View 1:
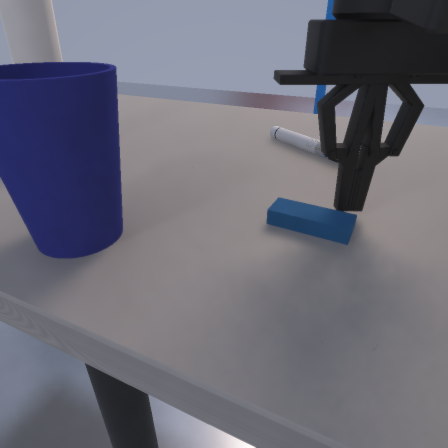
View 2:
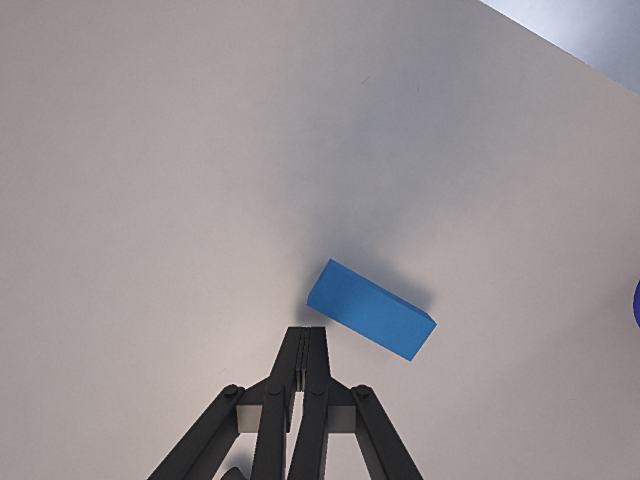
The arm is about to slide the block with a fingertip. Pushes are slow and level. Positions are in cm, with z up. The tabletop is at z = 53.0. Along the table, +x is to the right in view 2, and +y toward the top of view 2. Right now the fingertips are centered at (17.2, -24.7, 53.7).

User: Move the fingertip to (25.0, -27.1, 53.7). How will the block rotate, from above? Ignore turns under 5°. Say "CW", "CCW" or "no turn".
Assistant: no turn
